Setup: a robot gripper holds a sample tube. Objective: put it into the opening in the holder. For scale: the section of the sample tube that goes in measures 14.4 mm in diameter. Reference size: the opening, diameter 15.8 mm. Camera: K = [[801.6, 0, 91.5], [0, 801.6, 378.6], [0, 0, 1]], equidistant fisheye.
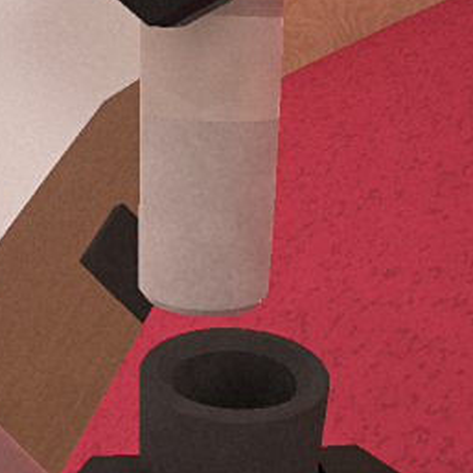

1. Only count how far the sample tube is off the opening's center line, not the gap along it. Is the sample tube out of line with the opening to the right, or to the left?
left
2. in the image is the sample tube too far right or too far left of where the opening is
too far left
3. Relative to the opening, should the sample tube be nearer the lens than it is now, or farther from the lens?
Farther
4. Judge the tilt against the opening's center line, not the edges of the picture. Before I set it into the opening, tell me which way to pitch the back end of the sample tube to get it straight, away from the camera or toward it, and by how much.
Toward the camera by 3.0°
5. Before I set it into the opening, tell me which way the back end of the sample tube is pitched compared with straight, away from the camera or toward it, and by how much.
Away from the camera by 3.0°
